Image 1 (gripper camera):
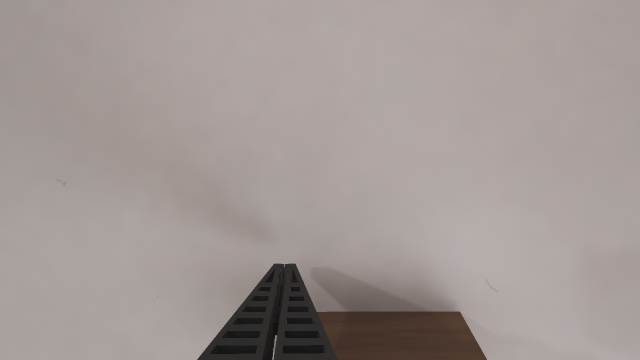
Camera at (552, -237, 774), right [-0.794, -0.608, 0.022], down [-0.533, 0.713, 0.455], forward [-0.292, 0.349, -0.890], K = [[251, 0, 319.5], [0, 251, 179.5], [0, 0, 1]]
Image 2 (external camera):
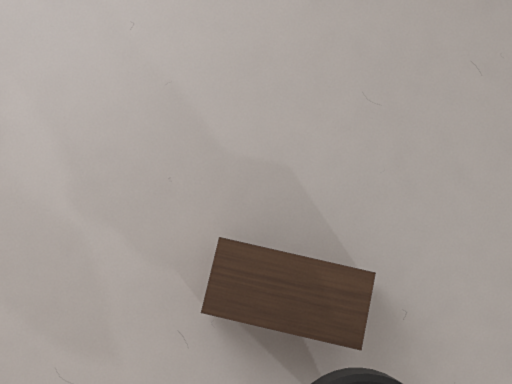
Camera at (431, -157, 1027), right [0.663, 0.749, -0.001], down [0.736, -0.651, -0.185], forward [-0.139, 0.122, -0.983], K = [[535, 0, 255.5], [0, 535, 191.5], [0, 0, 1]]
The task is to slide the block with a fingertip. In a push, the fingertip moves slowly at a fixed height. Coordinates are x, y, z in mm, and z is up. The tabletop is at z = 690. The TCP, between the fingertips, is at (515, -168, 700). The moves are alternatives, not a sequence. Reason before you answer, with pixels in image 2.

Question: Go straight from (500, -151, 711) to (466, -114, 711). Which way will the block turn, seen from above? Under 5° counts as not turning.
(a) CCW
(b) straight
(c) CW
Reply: Center of mass: (286, 292)
Path: (344, 379) to (351, 288)
Looking along the push, its line passes 37 mm right of the center of mass.
Pushing on the right turns it counterclockwise.
Answer: a

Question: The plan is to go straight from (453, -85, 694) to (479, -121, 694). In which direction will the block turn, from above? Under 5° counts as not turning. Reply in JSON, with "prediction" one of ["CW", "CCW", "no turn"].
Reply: Center of mass: (286, 292)
Path: (366, 241) to (352, 313)
Looking along the push, its line passes 42 mm left of the center of mass.
Pushing on the left turns it clockwise.
Answer: {"prediction": "CW"}

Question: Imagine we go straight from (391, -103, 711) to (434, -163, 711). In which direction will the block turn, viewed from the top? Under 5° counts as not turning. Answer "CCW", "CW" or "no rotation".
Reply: Center of mass: (286, 292)
Path: (280, 182) to (252, 304)
Looking along the push, its line passes 18 mm right of the center of mass.
Pushing on the right turns it counterclockwise.
Answer: CCW
